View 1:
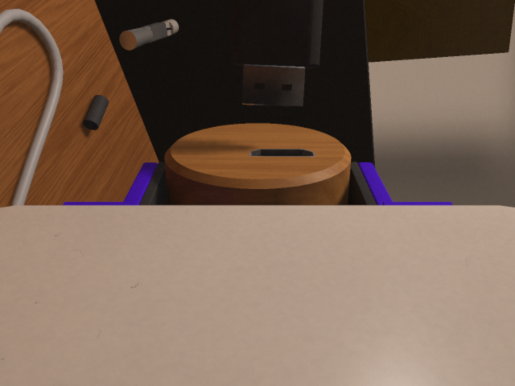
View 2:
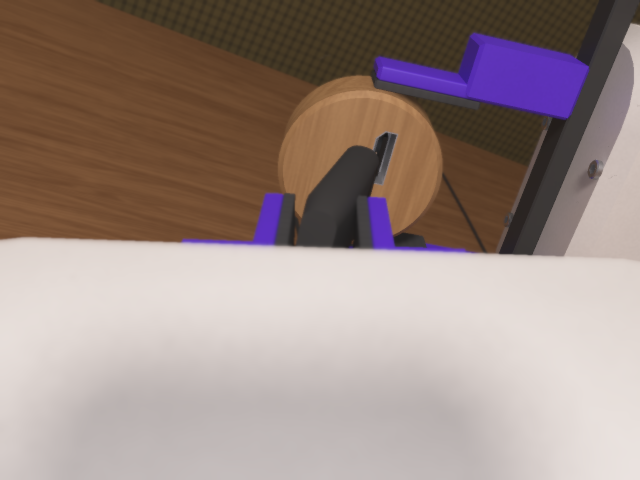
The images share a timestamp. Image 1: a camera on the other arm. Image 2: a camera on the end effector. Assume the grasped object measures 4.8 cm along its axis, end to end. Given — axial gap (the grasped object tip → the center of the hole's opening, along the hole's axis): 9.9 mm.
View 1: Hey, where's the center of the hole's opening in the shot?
(282, 152)

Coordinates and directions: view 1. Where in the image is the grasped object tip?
(272, 105)

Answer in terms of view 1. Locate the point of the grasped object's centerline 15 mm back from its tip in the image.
(275, 39)

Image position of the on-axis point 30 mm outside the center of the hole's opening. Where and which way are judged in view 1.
(284, 16)

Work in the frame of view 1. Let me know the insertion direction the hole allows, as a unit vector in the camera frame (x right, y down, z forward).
[0.00, 0.92, 0.39]

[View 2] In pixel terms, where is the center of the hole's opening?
(380, 158)

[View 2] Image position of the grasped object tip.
(361, 176)

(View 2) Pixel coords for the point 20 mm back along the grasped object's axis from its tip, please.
(344, 201)

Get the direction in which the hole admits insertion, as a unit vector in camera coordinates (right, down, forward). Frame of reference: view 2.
[0.03, -0.46, 0.89]

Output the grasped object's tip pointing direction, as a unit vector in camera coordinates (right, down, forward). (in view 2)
[0.24, -0.37, 0.90]

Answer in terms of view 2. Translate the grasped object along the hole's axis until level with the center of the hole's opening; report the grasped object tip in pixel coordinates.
(360, 162)

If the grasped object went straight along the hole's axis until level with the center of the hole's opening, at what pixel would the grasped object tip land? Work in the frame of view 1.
(271, 146)

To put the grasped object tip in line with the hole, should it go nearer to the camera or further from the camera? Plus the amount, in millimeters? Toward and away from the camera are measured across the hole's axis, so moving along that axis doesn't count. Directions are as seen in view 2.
0 mm

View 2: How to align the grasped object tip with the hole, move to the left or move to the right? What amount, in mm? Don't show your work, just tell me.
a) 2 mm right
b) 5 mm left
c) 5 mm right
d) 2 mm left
c

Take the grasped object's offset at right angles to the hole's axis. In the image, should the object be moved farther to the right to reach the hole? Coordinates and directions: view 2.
Yes

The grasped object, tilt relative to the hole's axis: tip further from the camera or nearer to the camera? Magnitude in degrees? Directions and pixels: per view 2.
7° further

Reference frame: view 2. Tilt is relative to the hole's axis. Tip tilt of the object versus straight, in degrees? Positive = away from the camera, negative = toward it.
+7°

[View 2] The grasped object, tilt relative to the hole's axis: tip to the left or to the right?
Right

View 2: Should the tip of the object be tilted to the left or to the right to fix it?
The tip should be tilted to the left.

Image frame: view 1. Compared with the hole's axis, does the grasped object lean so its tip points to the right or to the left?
Left

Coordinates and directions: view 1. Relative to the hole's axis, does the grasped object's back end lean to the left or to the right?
Right
